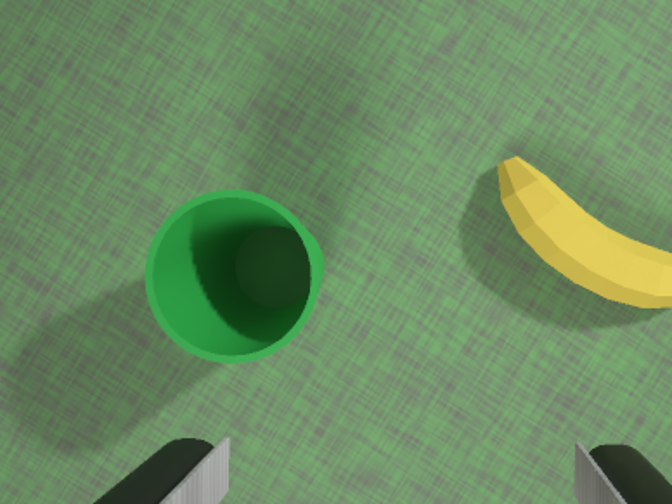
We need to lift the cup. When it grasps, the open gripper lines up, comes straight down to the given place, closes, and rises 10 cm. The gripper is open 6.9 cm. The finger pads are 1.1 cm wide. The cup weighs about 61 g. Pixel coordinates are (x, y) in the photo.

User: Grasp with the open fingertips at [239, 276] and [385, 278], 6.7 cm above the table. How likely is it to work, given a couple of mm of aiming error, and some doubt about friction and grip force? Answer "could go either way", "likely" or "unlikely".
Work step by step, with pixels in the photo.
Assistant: Way in: clear.
The fingers overlap it by 1.8 cm from their tips.
Width at the pads: 0.5 cm
Once gripped, the pads press on it head-on.
Weight: about 61 g
Center of mass: [259, 270], 3.6 cm horizontally from the middle of where it's gripped
The pads can hold that.
Answer: likely
